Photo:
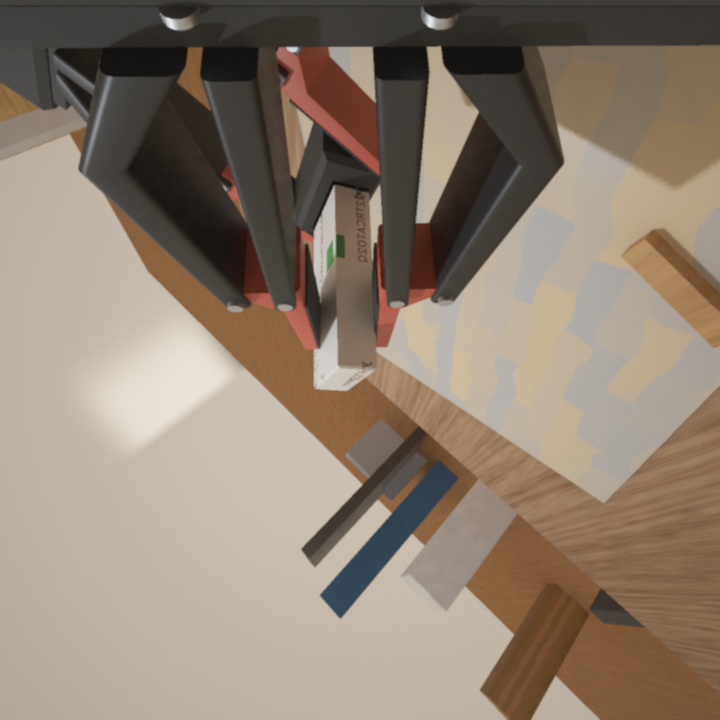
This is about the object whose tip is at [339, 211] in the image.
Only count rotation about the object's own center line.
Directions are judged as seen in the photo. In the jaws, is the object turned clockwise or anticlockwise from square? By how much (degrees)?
Clockwise, 21°
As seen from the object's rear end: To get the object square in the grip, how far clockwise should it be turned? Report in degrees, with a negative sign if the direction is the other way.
-21
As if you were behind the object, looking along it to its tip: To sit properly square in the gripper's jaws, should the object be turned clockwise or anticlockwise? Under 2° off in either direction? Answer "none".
Anticlockwise
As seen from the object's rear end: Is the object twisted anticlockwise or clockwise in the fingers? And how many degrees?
Clockwise, 21°
